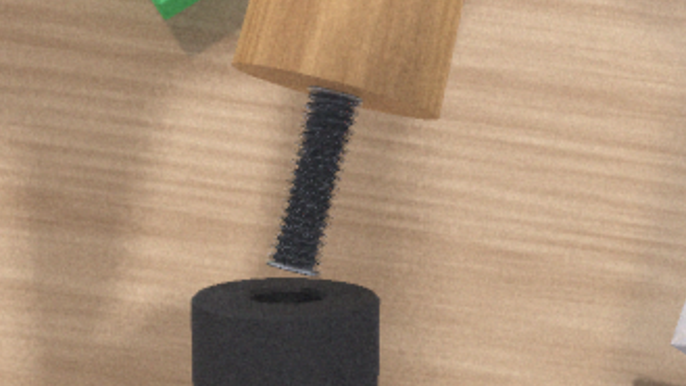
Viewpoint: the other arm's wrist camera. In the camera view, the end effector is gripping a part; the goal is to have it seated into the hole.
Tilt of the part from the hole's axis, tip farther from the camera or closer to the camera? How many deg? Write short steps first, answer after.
If it were straight, the part would be seen about 79° from end-on
It's seen about 86° from end-on
Its back end leans 86 - 79 = 7° farther from the camera, so its tip points closer to the camera
Answer: closer, 7°
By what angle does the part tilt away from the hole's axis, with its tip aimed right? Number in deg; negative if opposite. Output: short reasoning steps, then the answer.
Tip at (292, 270)
20 mm back along its center line: (339, 76)
If it were straight, that would be at (292, 68)
The difference has a component of 48.4 px right
At about 10.13 px/mm, that's 48.4 / 10.13 = 4.8 mm
Its back end leans asin(4.8 / 20) = 14° that way, so its tip points left
Answer: -14
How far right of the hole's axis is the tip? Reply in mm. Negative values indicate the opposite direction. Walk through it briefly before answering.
Tip at (292, 270), hole at (285, 295)
Gap along the axis ≈ 2.8 mm
Pushed straight in, it lands at (292, 297)
Its miss has a component of 6.5 px right
Scale that way ≈ 9.83 px/mm
Offset = 6.5 / 9.83 = 0.7 mm
Answer: 0.7
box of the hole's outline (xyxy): [248, 287, 322, 303]
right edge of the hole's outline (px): (322, 295)
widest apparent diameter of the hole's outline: 74 px
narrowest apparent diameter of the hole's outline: 15 px
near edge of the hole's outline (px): (285, 303)
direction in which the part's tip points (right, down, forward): [-0.24, 0.97, 0.07]
